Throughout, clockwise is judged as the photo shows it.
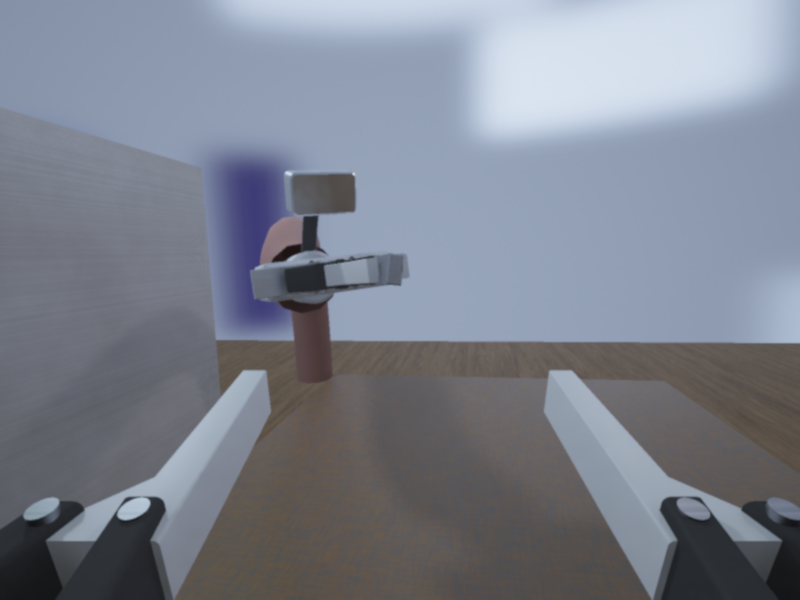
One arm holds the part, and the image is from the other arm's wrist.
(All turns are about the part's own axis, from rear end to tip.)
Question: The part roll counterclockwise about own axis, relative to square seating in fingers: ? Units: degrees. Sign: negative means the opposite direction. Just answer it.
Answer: -12
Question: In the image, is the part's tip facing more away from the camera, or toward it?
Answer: Toward
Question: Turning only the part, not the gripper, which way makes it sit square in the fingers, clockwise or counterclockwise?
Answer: Counterclockwise
